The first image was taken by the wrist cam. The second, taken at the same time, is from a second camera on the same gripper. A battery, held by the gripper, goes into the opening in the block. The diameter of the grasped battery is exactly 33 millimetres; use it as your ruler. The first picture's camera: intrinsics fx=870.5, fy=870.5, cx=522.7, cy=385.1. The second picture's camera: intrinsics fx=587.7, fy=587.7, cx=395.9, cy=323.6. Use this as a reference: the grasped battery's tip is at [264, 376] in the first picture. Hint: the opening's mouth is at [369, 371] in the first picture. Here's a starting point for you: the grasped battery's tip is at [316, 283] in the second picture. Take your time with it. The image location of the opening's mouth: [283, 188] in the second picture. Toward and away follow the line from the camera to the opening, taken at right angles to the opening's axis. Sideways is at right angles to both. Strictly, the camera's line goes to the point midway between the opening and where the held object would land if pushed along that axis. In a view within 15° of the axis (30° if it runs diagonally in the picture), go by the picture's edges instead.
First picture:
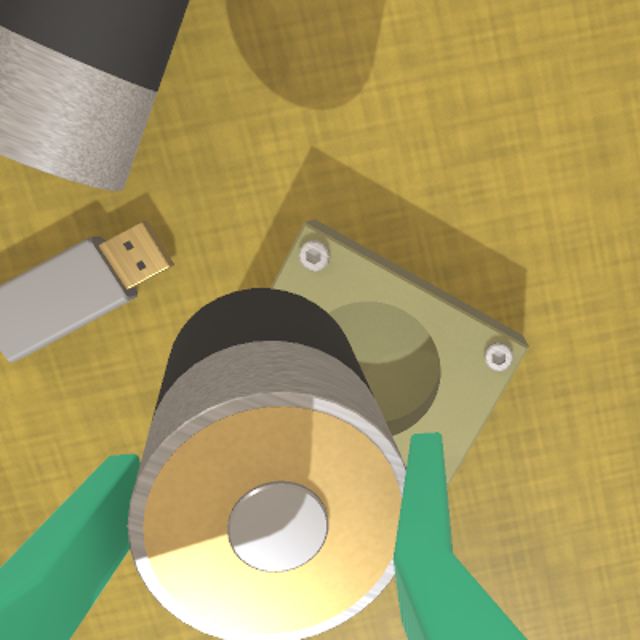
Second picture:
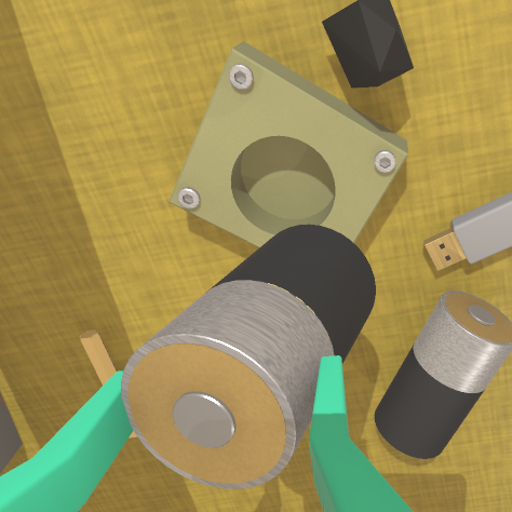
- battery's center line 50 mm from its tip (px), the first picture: [274, 487]
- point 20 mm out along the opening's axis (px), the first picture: [362, 391]
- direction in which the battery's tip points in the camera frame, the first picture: [-0.30, -0.30, 0.91]
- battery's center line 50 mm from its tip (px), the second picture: [233, 384]
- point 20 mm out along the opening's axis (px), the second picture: [273, 211]
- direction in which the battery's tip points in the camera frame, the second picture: [0.20, -0.45, 0.87]
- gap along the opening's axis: 0.0473 m
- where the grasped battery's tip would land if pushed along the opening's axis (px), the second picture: [330, 216]
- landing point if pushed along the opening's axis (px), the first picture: [304, 332]

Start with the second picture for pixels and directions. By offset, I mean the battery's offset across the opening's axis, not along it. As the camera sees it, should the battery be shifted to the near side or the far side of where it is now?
the near side

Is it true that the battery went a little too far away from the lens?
Yes

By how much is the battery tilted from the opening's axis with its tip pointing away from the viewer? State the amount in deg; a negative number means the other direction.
0

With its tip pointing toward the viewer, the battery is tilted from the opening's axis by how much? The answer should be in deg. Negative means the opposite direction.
0

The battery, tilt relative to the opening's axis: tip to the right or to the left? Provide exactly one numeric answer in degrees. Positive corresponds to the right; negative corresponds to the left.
+13

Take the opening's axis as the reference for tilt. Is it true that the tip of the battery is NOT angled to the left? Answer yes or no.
yes
